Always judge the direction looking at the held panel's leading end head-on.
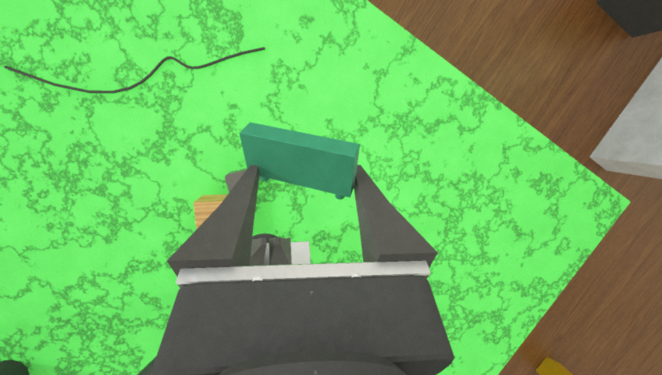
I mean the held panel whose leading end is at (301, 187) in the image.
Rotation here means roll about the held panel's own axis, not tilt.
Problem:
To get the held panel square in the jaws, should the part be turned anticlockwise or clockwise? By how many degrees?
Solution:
Clockwise, 21 degrees
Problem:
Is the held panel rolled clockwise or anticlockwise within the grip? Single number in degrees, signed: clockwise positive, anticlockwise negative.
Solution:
-21
